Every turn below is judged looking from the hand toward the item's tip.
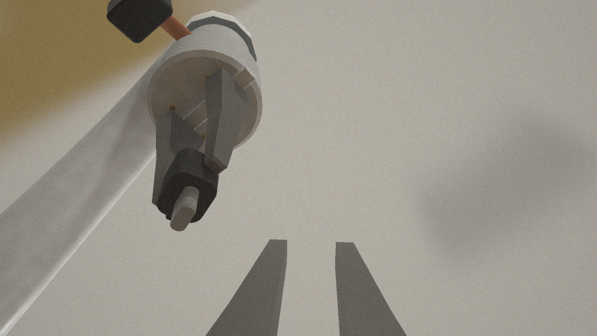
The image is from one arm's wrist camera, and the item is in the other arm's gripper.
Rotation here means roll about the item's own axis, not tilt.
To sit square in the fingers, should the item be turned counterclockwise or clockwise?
Counterclockwise
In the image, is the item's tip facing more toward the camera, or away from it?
Toward
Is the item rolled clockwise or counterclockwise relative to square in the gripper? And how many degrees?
Clockwise, 19°
